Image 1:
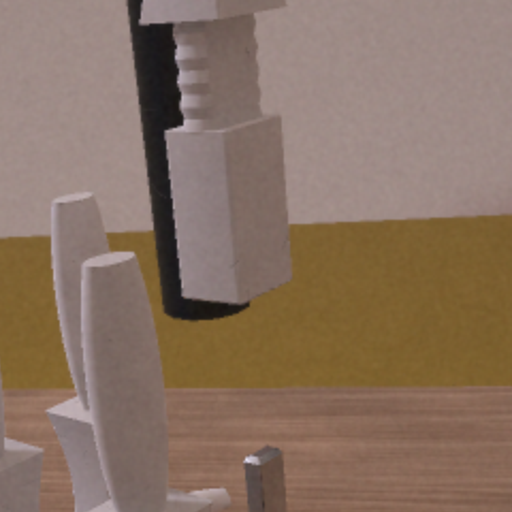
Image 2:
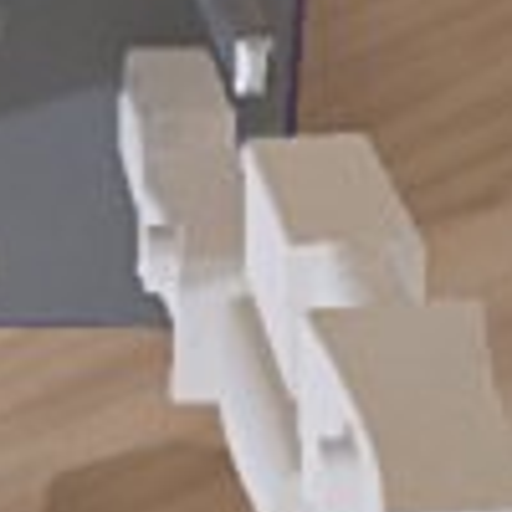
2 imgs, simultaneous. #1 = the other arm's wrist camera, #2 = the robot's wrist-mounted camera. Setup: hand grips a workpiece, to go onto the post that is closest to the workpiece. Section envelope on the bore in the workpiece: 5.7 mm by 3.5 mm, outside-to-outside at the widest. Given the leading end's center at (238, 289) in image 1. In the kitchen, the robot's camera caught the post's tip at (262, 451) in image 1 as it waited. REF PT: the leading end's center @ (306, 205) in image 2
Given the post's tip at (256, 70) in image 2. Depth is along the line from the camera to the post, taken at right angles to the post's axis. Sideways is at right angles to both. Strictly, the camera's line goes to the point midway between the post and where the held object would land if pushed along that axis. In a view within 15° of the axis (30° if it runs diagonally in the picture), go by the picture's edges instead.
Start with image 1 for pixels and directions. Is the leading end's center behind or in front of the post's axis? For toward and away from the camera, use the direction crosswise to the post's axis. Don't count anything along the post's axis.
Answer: in front
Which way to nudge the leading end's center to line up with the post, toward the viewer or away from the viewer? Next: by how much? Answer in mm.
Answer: 2.3 mm away
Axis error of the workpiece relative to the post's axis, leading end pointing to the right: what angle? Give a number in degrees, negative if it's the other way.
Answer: 0
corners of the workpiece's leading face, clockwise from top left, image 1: (180, 298), (234, 274), (294, 279), (242, 305)
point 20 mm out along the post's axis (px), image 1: (251, 314)
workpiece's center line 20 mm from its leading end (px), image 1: (224, 132)
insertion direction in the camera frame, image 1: [0.11, 0.91, 0.40]
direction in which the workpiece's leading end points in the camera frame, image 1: [0.11, 0.91, 0.40]
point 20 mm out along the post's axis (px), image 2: (293, 153)
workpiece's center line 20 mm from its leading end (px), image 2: (353, 313)
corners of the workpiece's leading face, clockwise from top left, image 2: (243, 138), (366, 131), (367, 272), (246, 279)
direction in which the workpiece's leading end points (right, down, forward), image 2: [-0.06, -0.23, 0.97]
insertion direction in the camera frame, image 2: [-0.06, -0.23, 0.97]
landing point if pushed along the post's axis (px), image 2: (259, 99)
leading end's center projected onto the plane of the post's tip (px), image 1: (253, 459)
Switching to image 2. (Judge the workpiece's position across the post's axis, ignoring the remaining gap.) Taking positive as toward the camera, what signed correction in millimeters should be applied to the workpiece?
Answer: +2.6 mm
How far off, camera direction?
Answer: 2.6 mm too far from the camera.
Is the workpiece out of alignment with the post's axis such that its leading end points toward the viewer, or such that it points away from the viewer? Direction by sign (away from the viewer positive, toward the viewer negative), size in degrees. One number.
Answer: 0
